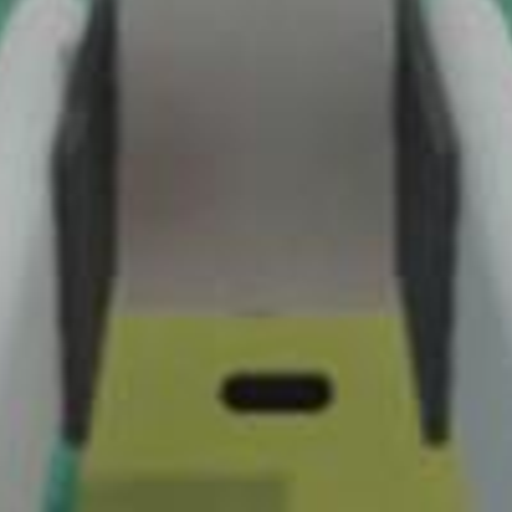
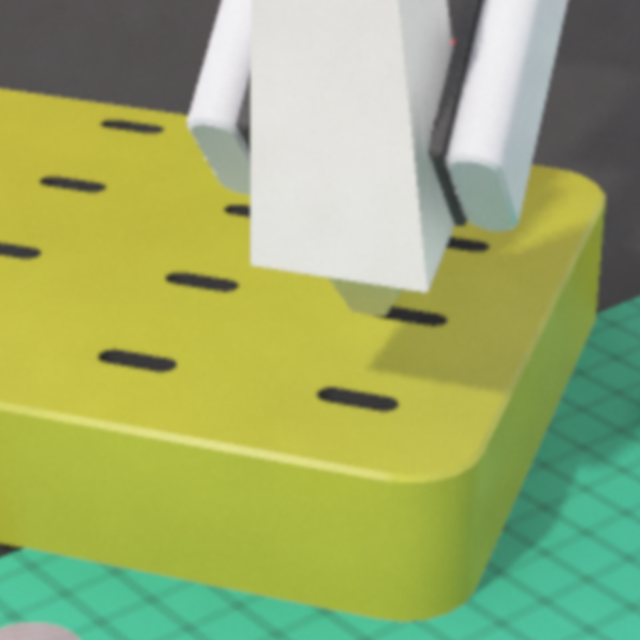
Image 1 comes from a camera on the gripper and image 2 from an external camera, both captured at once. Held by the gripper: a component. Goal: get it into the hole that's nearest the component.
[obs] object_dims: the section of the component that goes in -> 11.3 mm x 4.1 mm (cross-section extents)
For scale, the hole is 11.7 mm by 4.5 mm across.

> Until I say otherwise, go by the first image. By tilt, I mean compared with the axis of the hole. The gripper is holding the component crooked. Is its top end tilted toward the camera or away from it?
away
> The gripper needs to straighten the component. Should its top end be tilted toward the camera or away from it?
toward
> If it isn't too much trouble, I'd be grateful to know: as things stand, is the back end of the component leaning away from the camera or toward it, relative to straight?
Away
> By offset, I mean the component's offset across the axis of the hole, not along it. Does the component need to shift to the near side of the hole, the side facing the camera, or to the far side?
near
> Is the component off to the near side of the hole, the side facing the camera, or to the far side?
far
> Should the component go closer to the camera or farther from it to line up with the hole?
Closer
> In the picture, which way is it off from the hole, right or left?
left
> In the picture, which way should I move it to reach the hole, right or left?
right
